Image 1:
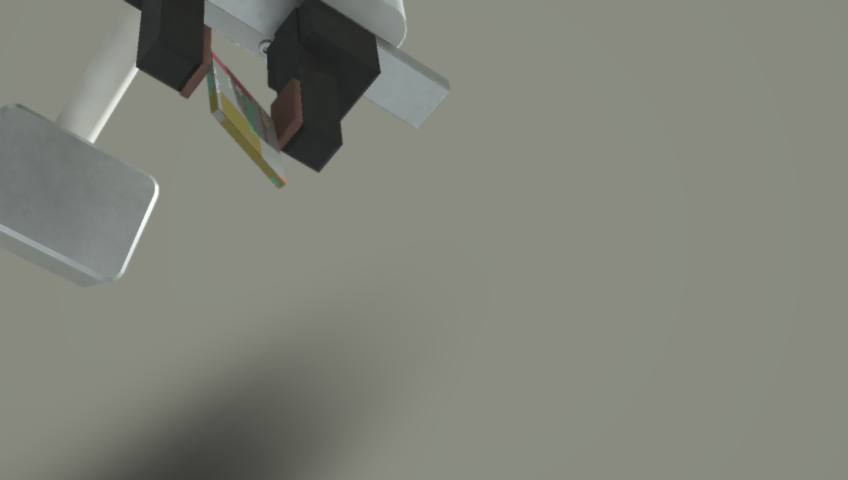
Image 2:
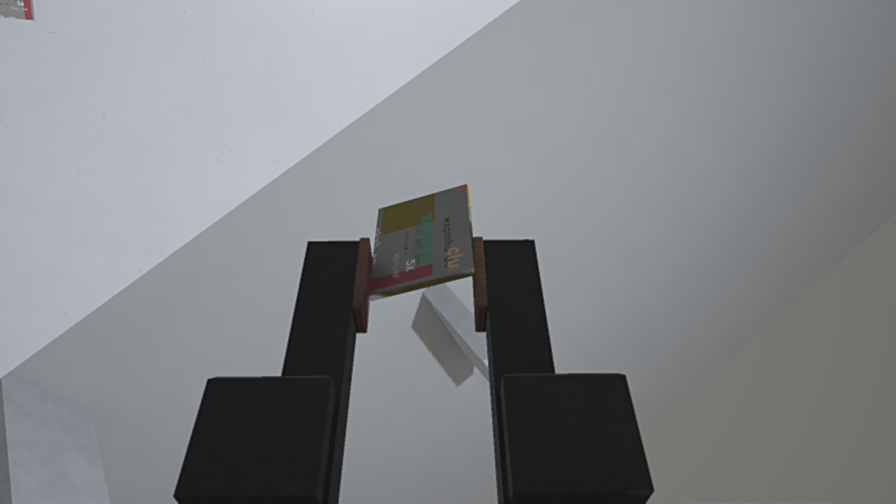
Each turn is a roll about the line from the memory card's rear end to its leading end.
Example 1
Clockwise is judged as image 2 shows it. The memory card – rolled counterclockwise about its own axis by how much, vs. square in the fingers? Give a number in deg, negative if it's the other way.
18.5

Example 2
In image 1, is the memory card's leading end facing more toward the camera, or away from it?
Toward
